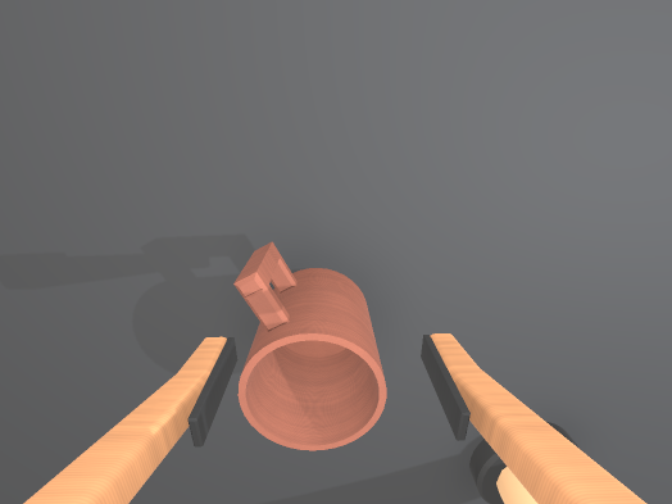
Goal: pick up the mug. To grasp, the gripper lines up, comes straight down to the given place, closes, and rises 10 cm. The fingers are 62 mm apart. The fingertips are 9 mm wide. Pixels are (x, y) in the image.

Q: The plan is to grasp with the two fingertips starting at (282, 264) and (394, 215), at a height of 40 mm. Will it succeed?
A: No
